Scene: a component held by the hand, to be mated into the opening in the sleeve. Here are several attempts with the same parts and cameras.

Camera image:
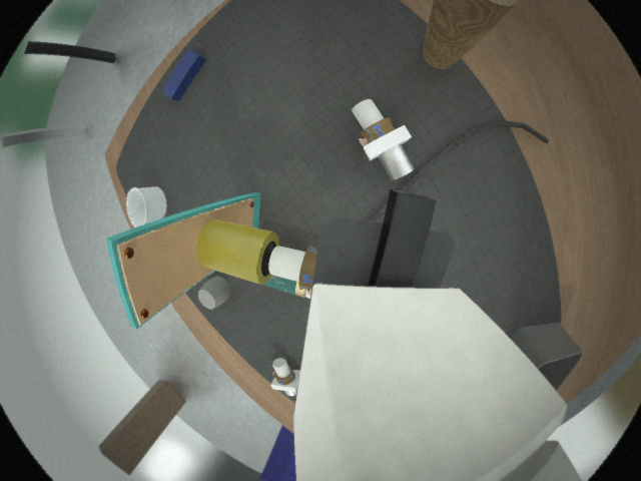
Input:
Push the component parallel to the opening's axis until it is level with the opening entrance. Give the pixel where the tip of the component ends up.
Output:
(269, 258)

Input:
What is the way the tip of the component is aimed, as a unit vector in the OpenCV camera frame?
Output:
[-0.97, -0.20, 0.16]

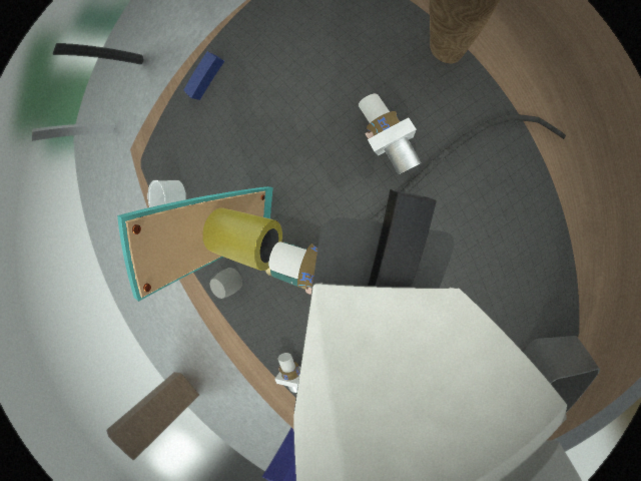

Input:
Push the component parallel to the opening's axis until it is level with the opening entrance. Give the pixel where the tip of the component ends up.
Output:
(265, 252)

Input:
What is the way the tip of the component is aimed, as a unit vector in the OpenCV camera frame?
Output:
[-0.95, -0.27, 0.17]

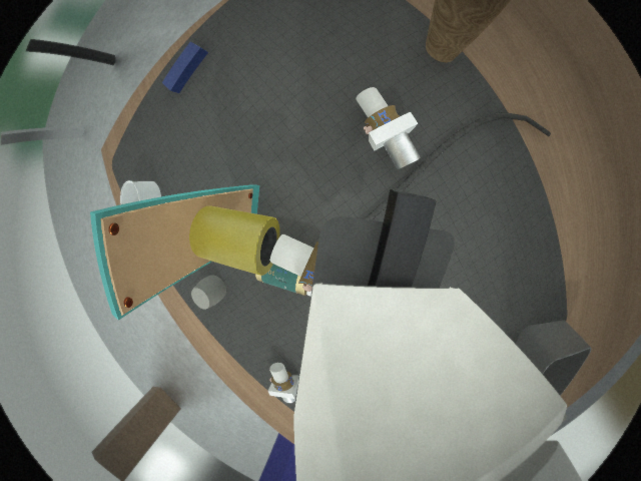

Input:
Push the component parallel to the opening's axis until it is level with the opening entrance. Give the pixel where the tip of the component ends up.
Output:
(273, 247)

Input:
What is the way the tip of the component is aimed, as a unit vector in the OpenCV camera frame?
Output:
[-0.91, -0.41, 0.01]

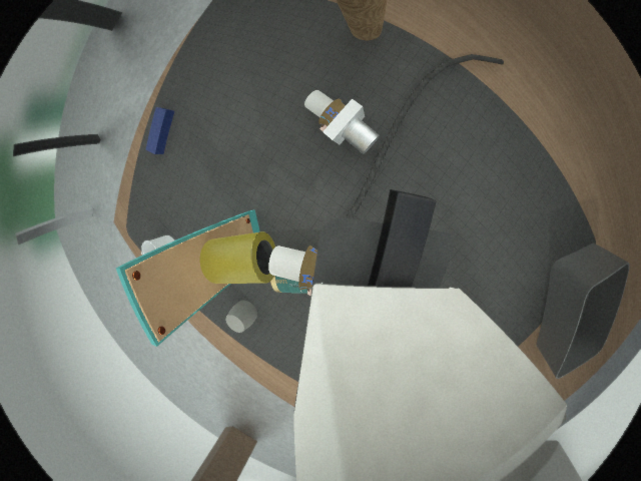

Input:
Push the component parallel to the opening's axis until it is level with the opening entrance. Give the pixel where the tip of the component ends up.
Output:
(262, 261)

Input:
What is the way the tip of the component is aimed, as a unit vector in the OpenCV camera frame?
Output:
[-0.97, -0.20, 0.16]

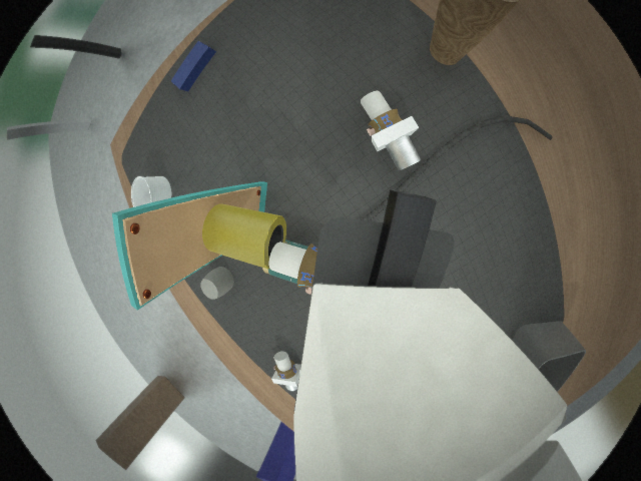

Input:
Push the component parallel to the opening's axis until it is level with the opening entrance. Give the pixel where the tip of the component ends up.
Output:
(274, 255)

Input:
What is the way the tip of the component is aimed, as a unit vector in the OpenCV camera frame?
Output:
[-0.95, -0.27, 0.19]

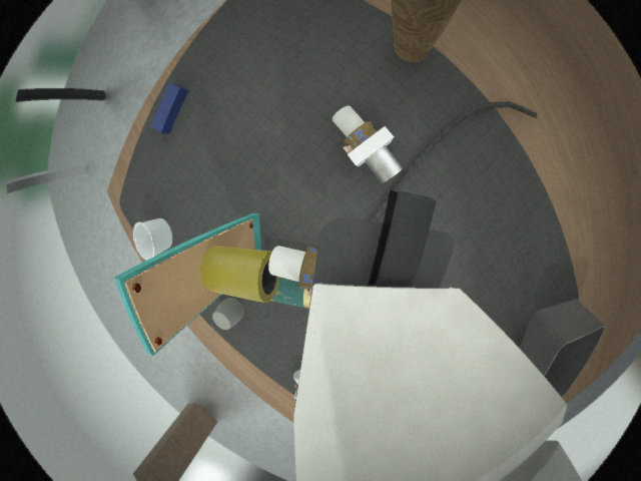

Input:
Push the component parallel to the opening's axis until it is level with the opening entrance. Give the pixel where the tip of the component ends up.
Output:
(268, 259)

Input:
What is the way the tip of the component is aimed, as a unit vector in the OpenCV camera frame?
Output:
[-0.97, -0.20, 0.16]

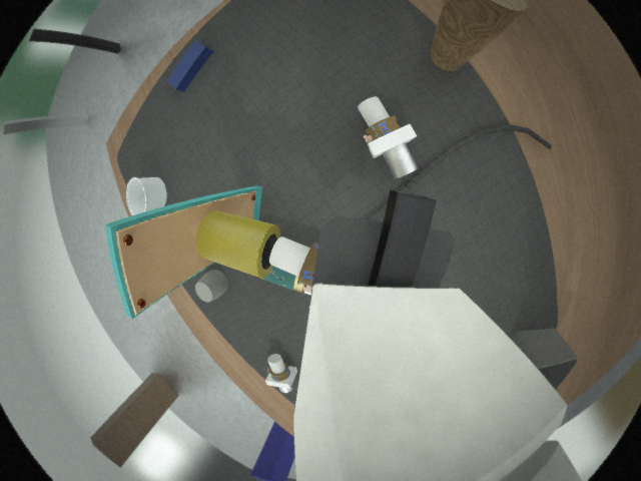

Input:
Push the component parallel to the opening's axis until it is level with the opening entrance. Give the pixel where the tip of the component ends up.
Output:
(270, 248)

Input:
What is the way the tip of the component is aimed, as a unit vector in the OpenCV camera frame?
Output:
[-0.92, -0.37, 0.10]

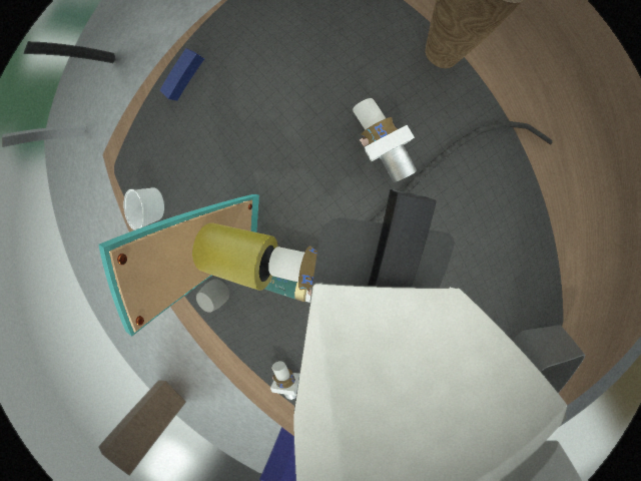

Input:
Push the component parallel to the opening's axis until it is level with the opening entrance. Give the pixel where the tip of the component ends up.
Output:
(271, 260)

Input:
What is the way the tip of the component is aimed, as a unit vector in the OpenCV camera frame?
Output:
[-0.97, -0.19, 0.18]
